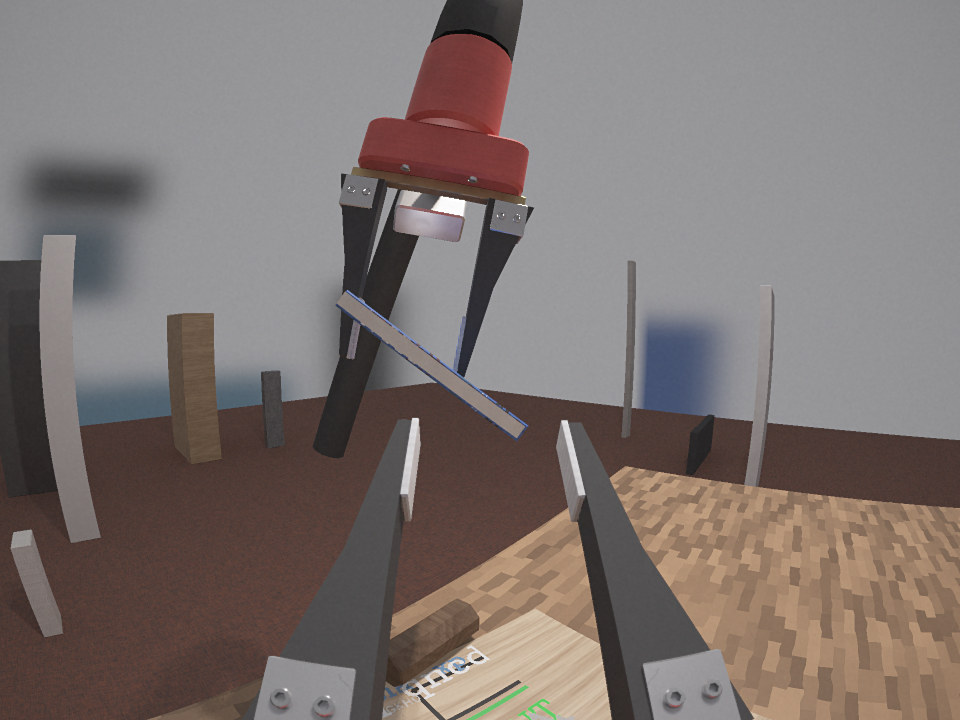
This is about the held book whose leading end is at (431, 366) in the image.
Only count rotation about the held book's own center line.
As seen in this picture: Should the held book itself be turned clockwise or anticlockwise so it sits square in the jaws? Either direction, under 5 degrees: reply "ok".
anticlockwise
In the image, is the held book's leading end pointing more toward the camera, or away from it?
toward
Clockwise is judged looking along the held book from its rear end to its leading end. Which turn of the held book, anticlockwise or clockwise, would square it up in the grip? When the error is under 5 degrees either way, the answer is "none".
clockwise
